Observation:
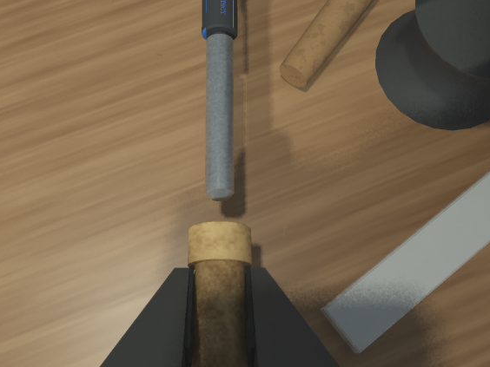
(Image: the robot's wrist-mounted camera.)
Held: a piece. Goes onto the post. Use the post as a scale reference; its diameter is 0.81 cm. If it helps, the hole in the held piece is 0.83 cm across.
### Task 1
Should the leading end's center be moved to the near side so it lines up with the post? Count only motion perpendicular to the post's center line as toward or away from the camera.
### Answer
no
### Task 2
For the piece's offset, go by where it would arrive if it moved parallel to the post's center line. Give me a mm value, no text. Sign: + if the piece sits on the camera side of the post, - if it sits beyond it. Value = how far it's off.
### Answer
2
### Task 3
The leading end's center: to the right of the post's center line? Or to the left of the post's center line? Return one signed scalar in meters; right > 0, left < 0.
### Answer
0.000
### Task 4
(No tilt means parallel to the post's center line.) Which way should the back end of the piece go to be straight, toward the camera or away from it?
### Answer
Away from the camera, by 5°.
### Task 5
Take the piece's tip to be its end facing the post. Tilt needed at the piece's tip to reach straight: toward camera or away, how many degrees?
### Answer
Toward, 5°
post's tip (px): [219, 199]
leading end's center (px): [219, 229]
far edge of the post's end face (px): [219, 201]
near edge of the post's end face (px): [219, 197]
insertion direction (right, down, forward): [0.00, -0.97, 0.26]
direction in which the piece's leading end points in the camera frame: [0.00, -0.94, 0.34]
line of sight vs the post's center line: 76°
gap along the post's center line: 0.009 m
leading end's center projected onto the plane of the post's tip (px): [219, 197]
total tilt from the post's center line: 5°
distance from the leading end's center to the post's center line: 0.002 m
